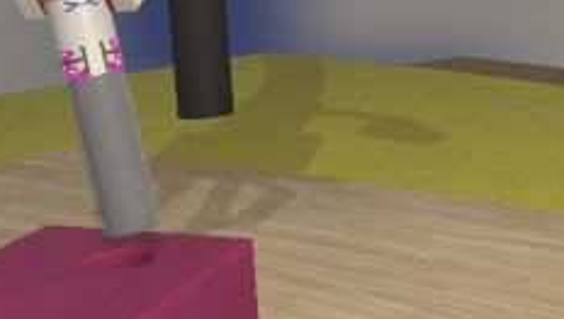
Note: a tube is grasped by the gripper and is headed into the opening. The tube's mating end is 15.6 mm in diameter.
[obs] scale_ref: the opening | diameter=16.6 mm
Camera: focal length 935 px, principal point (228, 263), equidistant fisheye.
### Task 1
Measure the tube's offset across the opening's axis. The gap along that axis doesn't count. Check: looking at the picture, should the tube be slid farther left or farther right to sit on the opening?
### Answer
Farther left
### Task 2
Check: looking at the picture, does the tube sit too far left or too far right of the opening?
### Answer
Too far right
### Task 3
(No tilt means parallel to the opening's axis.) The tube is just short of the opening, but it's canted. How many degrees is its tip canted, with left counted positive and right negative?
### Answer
-8°
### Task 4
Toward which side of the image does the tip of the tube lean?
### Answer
Right
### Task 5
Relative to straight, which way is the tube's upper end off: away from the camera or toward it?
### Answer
Its upper end is off away from the camera.
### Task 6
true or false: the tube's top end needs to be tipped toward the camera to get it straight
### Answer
true
